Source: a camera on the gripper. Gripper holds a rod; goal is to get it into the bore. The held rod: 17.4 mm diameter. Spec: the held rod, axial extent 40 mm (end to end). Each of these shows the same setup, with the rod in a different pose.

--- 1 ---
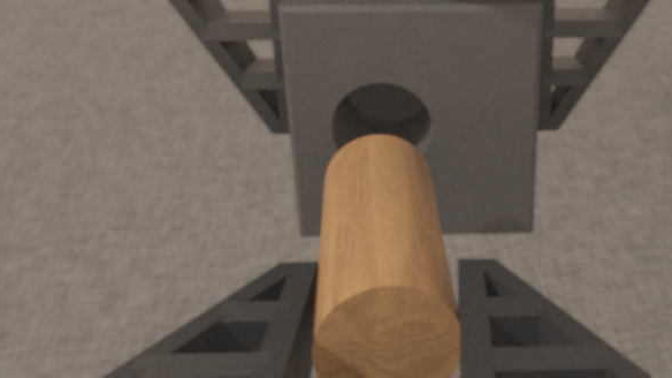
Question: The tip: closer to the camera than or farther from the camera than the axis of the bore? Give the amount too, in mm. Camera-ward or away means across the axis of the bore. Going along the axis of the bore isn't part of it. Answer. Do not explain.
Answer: farther, 4.1 mm

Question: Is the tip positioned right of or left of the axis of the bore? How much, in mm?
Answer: right, 0.7 mm

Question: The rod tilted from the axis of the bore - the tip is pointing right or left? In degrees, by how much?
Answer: left, 5.7°
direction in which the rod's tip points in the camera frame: [-0.14, -0.31, 0.94]

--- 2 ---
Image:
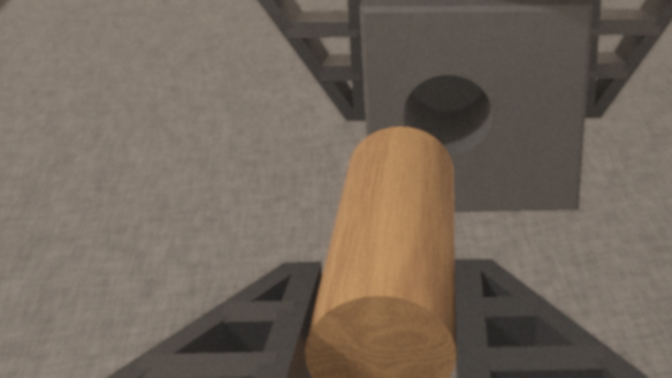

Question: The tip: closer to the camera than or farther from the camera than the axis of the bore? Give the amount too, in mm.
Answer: closer, 2.4 mm

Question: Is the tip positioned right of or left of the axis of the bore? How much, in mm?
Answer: left, 8.0 mm

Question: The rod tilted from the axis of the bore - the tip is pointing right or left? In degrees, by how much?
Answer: right, 0.5°
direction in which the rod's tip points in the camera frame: [-0.02, -0.37, 0.93]

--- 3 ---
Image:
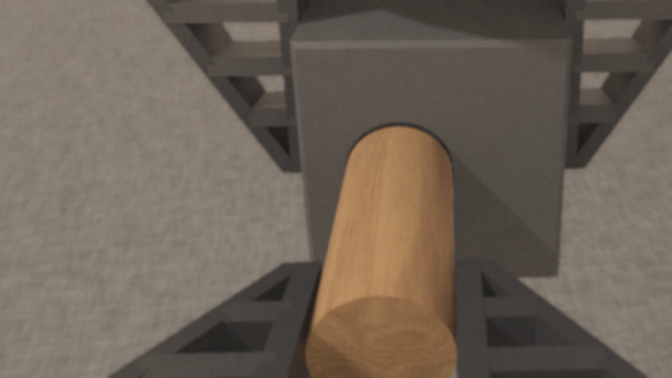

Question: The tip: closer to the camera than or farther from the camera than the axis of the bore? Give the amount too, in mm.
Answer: 0.0 mm

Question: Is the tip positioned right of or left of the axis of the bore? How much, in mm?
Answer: 0.0 mm

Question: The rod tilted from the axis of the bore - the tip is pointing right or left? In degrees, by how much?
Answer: 0.0°
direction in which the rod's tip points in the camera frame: [-0.03, -0.37, 0.93]

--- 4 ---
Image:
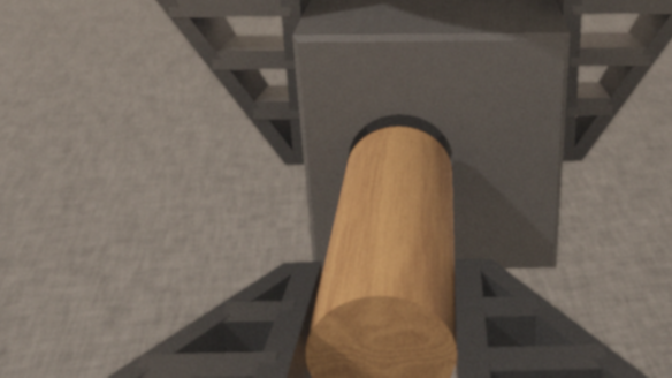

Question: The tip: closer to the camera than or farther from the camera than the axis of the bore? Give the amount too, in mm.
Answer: farther, 0.2 mm

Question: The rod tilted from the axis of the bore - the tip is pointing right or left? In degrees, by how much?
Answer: 0.0°
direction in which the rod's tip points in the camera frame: [-0.03, -0.37, 0.93]

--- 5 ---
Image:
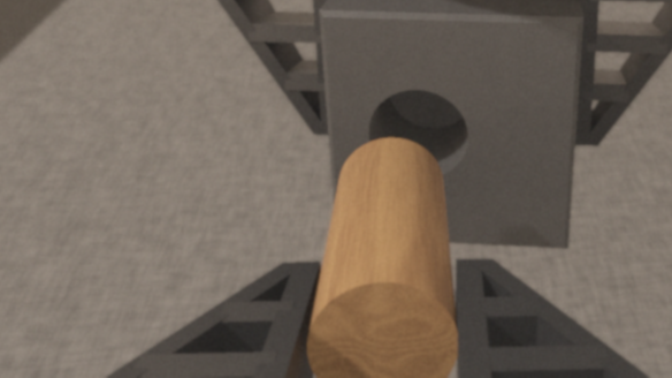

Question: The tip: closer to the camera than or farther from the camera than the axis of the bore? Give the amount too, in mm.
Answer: farther, 4.4 mm

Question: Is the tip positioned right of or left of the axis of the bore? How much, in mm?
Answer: left, 2.0 mm

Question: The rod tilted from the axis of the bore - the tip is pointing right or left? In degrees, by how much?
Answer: left, 6.8°
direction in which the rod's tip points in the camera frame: [-0.07, -0.29, 0.95]

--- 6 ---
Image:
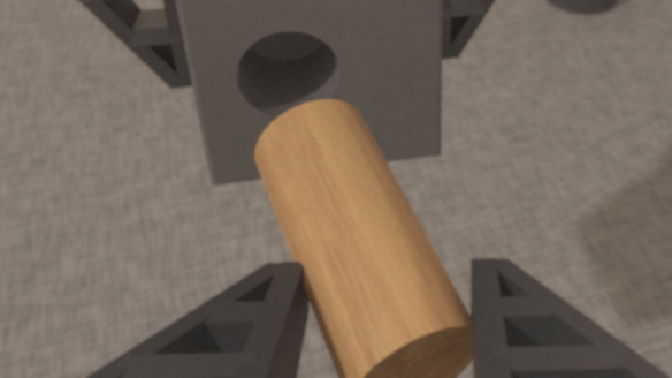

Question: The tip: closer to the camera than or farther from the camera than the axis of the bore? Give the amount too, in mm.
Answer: closer, 0.5 mm

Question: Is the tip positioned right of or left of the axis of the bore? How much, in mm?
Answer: right, 2.5 mm

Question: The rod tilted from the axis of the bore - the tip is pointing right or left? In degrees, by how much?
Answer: left, 14.2°
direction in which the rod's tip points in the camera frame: [-0.46, -0.61, 0.64]

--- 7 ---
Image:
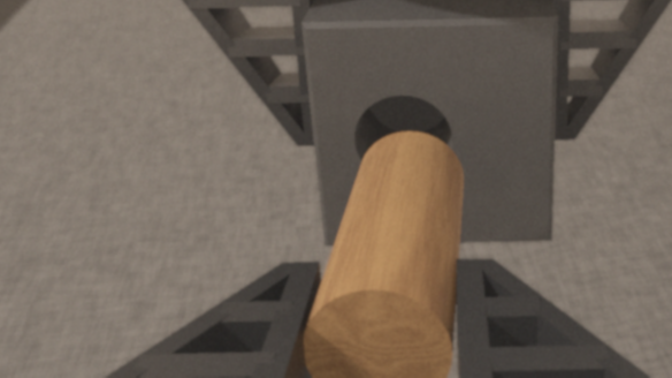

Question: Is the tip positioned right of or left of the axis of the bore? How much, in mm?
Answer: right, 2.2 mm

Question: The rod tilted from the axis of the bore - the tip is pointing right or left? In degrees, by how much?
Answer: right, 2.6°
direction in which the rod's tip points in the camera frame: [0.03, -0.33, 0.94]

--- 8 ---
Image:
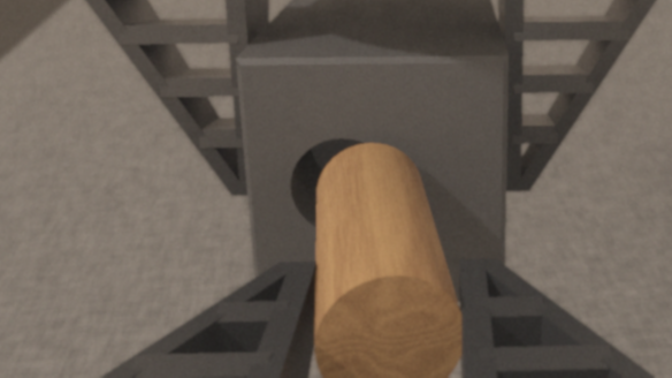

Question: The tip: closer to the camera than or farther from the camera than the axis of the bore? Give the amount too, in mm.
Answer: closer, 1.7 mm

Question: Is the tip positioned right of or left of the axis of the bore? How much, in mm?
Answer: right, 4.5 mm

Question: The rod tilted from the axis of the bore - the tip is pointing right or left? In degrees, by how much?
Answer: left, 8.3°
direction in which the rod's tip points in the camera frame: [-0.18, -0.25, 0.95]
